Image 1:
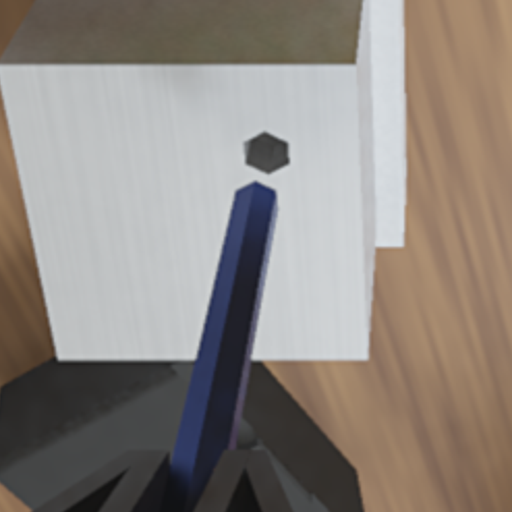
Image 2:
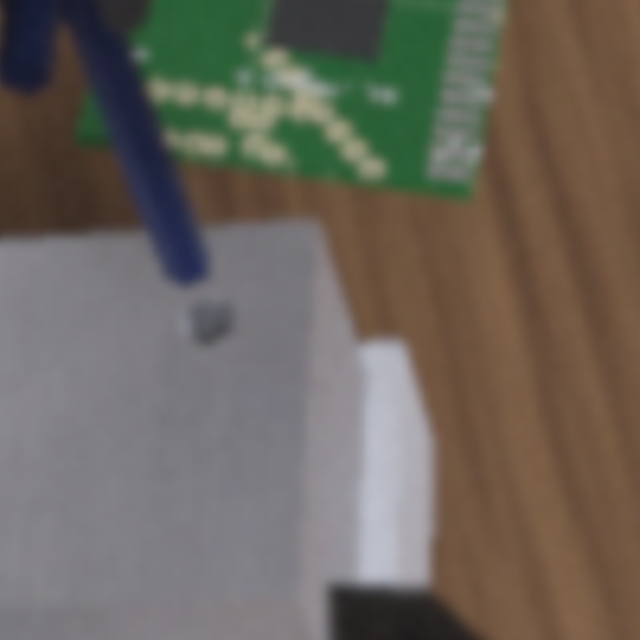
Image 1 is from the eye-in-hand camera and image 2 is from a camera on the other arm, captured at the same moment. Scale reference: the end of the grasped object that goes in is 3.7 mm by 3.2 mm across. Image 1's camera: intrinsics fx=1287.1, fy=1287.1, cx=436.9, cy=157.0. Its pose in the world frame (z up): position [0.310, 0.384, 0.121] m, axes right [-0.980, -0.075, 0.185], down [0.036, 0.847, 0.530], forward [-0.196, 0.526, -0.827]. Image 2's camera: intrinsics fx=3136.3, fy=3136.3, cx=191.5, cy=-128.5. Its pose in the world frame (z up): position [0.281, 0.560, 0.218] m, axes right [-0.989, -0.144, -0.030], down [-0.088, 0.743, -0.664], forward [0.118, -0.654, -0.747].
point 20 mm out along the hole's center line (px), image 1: (233, 312)
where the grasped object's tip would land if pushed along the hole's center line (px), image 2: (208, 320)
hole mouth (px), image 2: (208, 320)
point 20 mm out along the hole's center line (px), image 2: (144, 151)
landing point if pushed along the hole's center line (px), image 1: (266, 153)
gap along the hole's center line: 6.4 mm
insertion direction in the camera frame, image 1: [0.00, -0.54, 0.84]
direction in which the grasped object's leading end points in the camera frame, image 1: [0.00, -0.54, 0.84]

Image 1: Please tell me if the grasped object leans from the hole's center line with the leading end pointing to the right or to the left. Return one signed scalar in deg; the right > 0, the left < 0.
0
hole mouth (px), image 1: (266, 153)
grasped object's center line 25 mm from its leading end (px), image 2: (104, 44)
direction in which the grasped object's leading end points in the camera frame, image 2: [0.21, 0.66, 0.72]
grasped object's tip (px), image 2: (188, 269)
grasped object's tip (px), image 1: (257, 198)

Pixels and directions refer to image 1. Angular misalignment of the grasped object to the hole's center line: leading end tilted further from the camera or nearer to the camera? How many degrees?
0 degrees
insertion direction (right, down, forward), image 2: [0.21, 0.66, 0.72]
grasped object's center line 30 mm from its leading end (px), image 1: (194, 498)
